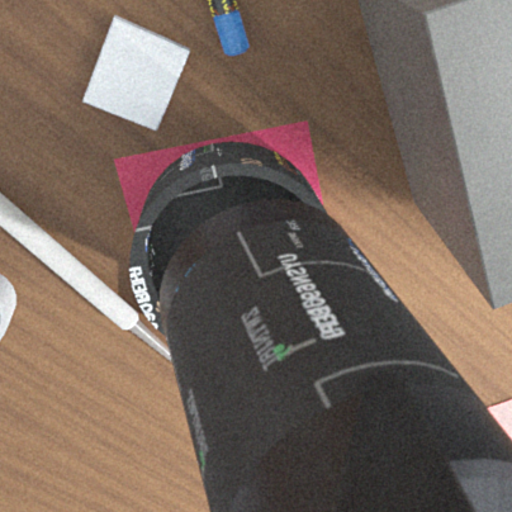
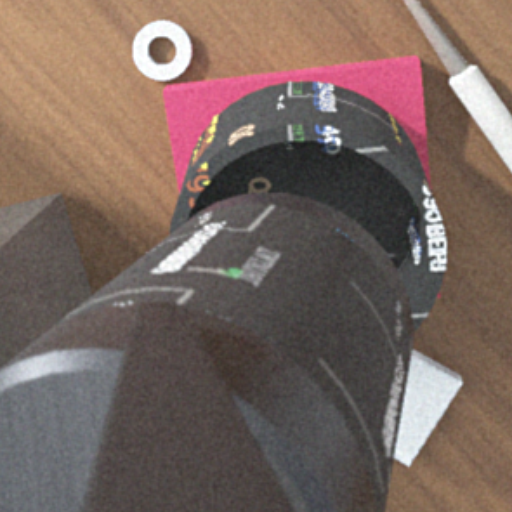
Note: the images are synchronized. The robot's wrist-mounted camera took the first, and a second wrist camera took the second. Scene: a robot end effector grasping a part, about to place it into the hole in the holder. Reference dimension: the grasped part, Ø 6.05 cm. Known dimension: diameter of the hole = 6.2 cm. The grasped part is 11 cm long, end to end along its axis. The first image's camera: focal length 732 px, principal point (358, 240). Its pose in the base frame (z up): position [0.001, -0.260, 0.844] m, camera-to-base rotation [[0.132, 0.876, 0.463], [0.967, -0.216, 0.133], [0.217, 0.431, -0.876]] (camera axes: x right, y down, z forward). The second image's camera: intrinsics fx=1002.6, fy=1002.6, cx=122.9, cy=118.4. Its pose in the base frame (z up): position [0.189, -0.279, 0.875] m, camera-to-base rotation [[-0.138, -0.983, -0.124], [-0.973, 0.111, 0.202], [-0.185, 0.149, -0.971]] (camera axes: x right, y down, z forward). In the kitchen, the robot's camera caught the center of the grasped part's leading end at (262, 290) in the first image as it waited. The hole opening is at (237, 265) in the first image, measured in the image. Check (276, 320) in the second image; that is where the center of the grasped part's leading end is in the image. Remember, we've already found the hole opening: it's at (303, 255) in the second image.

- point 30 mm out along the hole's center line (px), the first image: (241, 298)
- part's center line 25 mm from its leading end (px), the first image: (285, 335)
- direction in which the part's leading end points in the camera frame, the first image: [-0.36, -0.44, 0.82]
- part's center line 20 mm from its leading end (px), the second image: (259, 350)
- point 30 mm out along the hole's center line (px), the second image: (304, 311)
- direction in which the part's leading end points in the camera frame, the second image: [0.33, -0.11, 0.94]
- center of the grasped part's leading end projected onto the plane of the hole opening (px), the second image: (278, 262)
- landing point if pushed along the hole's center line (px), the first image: (256, 257)
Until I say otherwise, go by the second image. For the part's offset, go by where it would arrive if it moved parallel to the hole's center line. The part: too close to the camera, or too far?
Too far
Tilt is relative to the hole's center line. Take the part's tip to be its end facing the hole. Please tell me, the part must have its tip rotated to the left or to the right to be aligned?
To the left.
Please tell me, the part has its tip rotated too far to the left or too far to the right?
Too far to the right.
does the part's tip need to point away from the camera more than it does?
no
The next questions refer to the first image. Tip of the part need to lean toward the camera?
No
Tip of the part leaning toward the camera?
Yes
